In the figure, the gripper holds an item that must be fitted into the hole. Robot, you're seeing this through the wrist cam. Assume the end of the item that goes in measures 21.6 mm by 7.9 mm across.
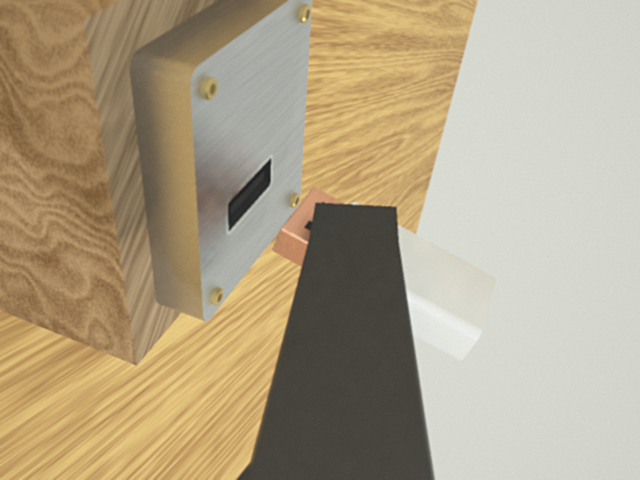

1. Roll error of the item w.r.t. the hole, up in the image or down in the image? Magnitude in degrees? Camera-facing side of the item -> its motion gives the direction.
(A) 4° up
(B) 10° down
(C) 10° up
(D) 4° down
A

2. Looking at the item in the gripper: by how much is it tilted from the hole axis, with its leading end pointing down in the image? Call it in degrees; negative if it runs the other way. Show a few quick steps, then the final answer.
Leading end at [293, 217]
50 mm back along its center line: [472, 314]
If it were straight, that would be at [490, 279]
The difference has a component of 40.3 px down in the image
At about 4.22 px/mm, that's 40.3 / 4.22 = 9.5 mm
Its tail end leans asin(9.5 / 50) = 11° that way, so its leading end points up in the image
So: -11

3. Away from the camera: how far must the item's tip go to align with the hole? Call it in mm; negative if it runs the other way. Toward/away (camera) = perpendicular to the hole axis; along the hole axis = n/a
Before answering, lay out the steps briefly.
Leading end at [293, 217], hole at [250, 193]
Gap along the axis ≈ 8.7 mm
Pushed straight in, it lands at [262, 207]
Its miss has a component of 15.3 px farther from the camera
Scale that way ≈ 1.49 px/mm
Offset = 15.3 / 1.49 = 10.3 mm
So: -10.3

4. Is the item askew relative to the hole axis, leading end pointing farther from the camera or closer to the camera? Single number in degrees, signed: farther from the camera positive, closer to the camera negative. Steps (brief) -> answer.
If it were straight, the item would be seen about 72° from end-on
It's seen about 83° from end-on
Its tail end leans 83 - 72 = 11° farther from the camera, so its leading end points closer to the camera
So: -11

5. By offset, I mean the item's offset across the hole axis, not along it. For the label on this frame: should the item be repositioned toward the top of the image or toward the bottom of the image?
Top

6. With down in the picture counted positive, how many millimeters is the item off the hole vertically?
2.5 mm

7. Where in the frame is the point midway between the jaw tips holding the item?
[353, 248]

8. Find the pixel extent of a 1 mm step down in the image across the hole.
4.2

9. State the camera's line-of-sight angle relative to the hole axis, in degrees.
68

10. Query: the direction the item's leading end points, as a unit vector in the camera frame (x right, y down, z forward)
[-0.88, -0.48, 0.08]
